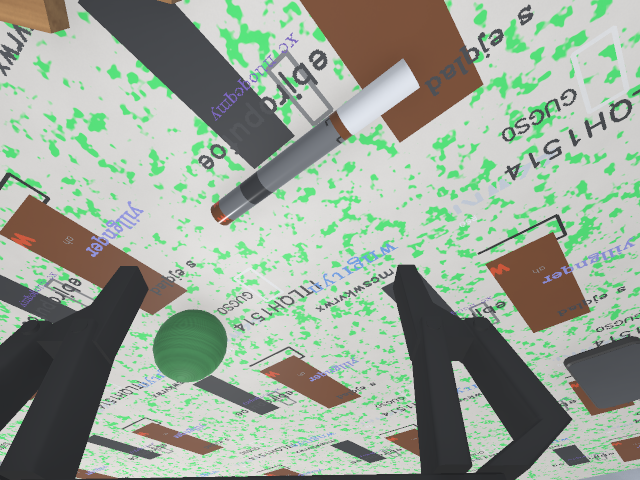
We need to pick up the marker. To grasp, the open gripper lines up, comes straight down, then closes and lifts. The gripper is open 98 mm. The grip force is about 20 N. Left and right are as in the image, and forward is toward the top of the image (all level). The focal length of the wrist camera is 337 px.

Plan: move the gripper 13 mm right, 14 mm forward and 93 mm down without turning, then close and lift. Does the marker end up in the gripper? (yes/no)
yes
